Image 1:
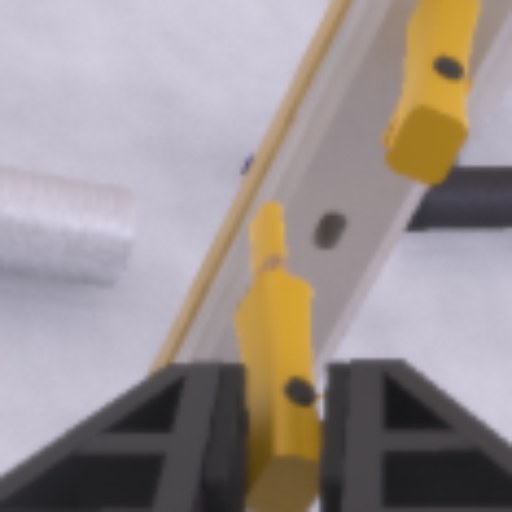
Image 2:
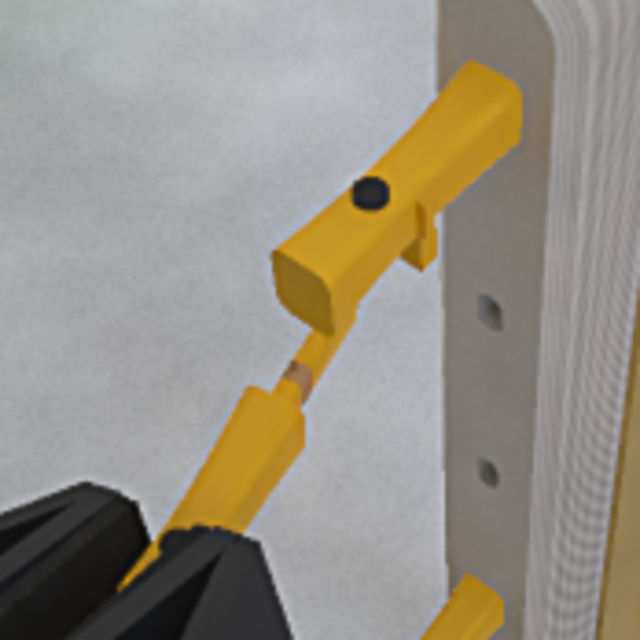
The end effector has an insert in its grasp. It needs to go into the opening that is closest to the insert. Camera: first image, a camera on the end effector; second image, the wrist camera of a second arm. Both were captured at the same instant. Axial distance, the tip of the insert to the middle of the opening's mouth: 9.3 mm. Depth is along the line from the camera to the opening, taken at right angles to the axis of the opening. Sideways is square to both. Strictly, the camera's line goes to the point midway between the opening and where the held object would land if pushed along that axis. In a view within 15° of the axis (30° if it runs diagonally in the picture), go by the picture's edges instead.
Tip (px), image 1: (265, 217)
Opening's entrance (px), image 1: (329, 231)
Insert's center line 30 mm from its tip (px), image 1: (285, 459)
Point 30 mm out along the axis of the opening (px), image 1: (288, 440)
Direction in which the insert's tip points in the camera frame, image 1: [-0.09, -0.57, 0.82]
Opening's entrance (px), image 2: (489, 312)
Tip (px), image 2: (347, 304)
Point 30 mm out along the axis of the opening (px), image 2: (251, 576)
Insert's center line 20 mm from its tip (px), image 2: (220, 504)
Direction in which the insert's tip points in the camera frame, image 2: [0.46, -0.66, 0.59]
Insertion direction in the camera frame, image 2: [0.63, -0.59, 0.50]
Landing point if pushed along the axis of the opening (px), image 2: (417, 231)
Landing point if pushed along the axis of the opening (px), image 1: (279, 161)
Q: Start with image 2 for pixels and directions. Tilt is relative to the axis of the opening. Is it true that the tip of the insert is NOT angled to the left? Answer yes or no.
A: no
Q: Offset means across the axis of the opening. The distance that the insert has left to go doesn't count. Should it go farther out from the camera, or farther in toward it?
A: Farther out from the camera, 2 mm.
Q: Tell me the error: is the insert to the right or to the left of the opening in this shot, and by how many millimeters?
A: To the left, 9 millimeters
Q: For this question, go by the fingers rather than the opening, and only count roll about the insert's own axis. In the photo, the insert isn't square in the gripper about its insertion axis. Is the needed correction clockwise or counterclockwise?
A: Counterclockwise
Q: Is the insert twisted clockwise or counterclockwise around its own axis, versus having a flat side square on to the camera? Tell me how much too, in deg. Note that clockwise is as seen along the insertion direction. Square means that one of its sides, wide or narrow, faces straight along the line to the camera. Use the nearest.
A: Unclear from this view: probably between 5.0 deg counterclockwise and 38.0 deg counterclockwise. A closer look or another angle would help.
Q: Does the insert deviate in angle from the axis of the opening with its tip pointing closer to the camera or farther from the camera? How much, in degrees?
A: Farther, 5.7 deg
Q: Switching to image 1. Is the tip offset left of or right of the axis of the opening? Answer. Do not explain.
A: Left
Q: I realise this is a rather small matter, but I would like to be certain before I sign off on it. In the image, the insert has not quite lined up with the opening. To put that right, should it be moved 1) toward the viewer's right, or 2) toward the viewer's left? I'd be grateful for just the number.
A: 1
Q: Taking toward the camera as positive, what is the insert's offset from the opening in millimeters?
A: 7 mm
